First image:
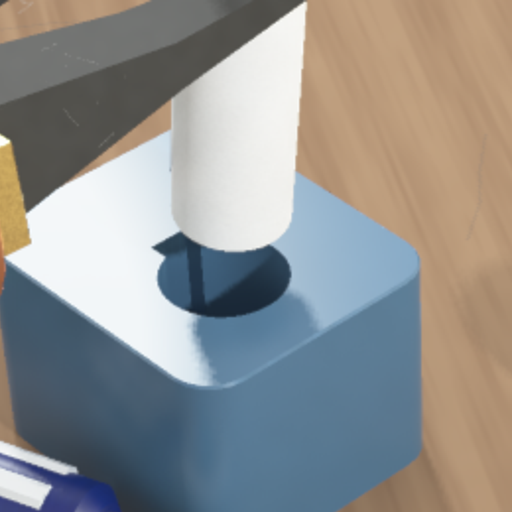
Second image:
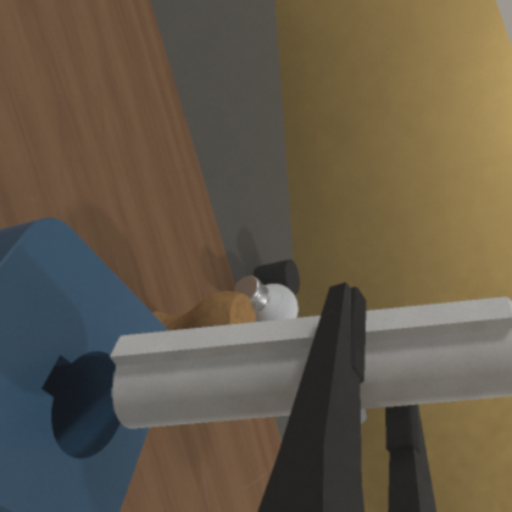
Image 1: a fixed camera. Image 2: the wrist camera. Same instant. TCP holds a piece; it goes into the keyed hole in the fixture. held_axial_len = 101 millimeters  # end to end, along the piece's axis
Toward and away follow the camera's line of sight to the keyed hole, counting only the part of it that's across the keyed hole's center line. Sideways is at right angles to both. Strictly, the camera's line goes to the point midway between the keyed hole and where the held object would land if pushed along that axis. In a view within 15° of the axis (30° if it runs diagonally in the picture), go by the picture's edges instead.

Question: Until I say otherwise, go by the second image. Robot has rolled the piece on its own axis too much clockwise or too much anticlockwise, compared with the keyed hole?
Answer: clockwise

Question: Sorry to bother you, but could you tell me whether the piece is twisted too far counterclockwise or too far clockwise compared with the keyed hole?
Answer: Clockwise

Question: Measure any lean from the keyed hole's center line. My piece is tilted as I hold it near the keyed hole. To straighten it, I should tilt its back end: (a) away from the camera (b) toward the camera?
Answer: b

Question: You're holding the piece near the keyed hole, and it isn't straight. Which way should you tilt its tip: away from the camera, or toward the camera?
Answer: away
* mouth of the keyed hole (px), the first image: x=224, y=275
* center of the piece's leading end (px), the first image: x=231, y=213
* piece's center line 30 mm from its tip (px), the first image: x=237, y=93
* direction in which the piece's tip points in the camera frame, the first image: [-0.15, 0.64, 0.76]
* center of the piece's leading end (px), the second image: x=136, y=380
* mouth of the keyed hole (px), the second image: x=92, y=402
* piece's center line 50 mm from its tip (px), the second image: x=316, y=363
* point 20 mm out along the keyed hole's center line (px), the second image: x=157, y=390
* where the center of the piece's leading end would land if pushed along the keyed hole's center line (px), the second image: x=96, y=387
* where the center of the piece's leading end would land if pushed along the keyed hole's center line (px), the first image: x=234, y=265
